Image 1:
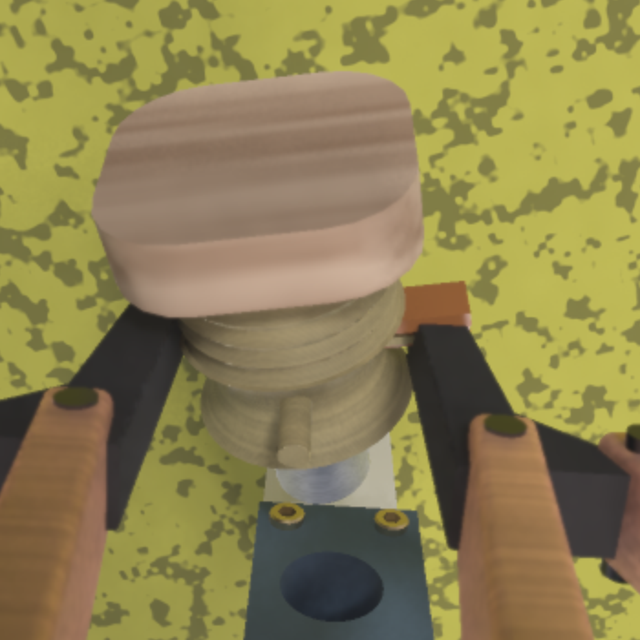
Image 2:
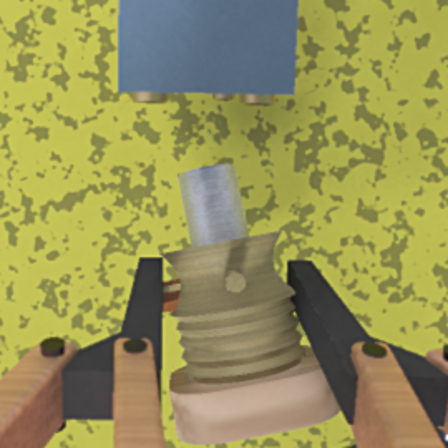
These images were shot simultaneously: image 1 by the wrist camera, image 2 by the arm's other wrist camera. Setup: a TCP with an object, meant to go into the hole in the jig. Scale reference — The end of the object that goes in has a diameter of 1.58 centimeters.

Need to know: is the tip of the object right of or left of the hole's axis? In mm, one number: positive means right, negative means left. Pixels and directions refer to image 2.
2.7
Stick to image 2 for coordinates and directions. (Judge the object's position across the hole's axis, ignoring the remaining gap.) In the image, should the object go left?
Yes
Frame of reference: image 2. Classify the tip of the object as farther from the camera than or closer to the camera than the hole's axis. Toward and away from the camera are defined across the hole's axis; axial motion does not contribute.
Farther
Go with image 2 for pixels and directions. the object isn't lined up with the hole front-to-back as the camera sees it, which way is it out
back, away from the camera
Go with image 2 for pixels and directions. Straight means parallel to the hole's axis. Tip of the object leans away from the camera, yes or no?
Yes
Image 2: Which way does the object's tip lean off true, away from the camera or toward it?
Away
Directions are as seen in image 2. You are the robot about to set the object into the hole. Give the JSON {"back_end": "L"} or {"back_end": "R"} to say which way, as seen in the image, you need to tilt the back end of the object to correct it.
{"back_end": "L"}
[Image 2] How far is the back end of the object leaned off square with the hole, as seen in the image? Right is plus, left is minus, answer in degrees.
13°
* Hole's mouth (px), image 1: [331, 585]
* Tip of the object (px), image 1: [323, 468]
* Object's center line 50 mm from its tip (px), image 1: [273, 229]
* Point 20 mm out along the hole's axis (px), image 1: [341, 488]
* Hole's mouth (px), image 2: [197, 93]
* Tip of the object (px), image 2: [205, 170]
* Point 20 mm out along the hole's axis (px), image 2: [195, 168]
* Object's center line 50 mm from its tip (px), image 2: [244, 359]
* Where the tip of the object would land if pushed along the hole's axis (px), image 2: [207, 93]
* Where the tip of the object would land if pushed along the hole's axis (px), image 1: [314, 568]
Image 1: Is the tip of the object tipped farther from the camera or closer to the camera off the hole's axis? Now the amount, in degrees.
Farther, 17°
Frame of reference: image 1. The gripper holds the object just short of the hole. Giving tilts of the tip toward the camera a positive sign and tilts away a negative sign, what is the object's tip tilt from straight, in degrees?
-17°
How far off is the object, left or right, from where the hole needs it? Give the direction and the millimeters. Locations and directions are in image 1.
3.2 mm left
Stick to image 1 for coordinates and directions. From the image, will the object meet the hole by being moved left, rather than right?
No
